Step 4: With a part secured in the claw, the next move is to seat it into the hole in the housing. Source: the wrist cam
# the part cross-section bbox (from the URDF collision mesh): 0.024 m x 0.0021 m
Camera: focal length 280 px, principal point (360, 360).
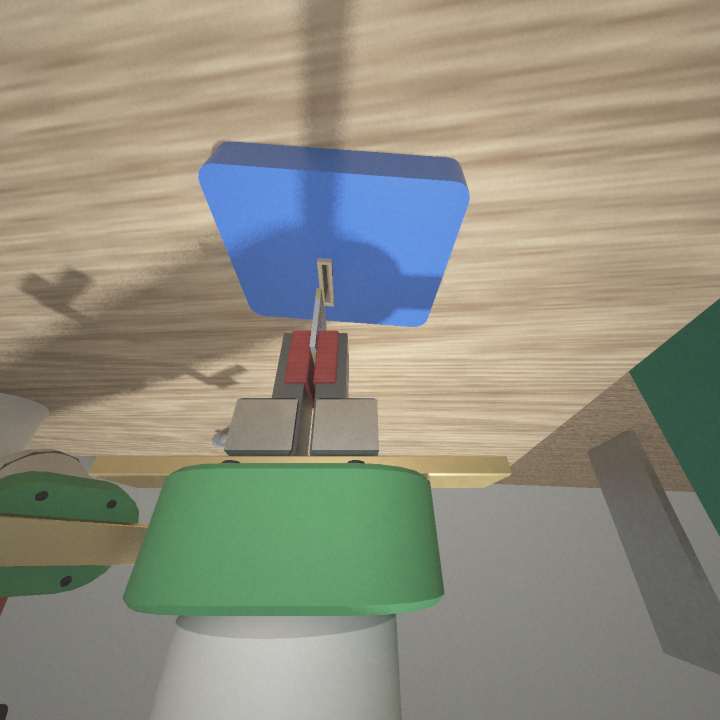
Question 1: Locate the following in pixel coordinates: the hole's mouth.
(326, 286)

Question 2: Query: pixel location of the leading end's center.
(322, 307)

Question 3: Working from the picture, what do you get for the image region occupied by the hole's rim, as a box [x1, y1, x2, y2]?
[321, 265, 329, 303]

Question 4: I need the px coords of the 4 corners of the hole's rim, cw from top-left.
(321, 265), (327, 265), (329, 303), (324, 303)

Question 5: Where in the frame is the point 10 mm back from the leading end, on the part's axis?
(320, 323)

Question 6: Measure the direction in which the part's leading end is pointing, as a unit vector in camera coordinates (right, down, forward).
[0.00, -0.83, 0.55]

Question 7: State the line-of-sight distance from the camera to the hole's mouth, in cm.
14.8 cm

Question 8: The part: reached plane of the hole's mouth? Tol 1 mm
No

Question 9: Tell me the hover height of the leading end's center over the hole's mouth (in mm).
14.6 mm

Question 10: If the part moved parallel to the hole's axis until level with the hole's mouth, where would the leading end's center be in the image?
(326, 286)

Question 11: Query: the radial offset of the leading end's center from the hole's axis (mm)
0.1 mm
